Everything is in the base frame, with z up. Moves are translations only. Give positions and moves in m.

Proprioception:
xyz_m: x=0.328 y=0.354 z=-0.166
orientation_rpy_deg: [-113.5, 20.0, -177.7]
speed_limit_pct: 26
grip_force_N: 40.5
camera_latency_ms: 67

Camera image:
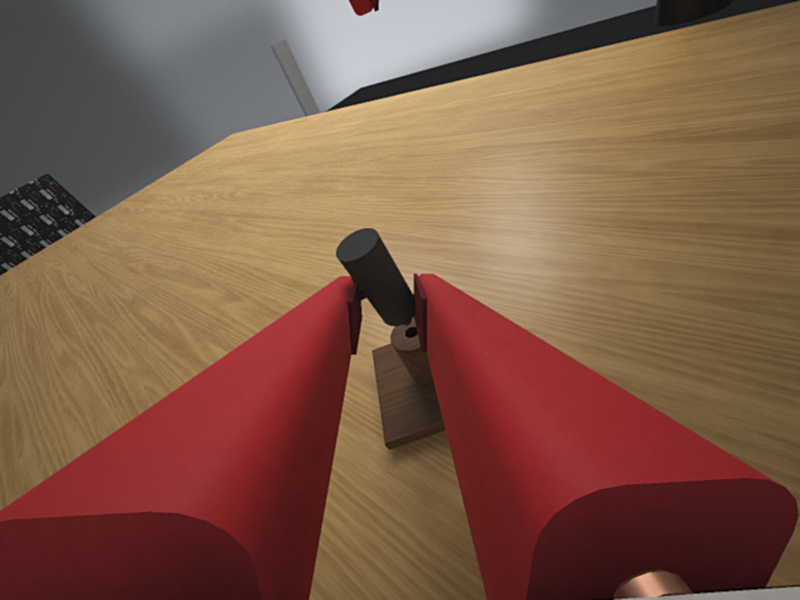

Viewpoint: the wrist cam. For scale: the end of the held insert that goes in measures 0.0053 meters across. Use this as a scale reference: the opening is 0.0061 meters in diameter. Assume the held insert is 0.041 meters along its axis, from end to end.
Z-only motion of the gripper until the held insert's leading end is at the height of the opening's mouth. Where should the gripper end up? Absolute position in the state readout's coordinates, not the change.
x=0.328 y=0.354 z=-0.176

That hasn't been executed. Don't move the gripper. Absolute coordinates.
x=0.328 y=0.354 z=-0.166
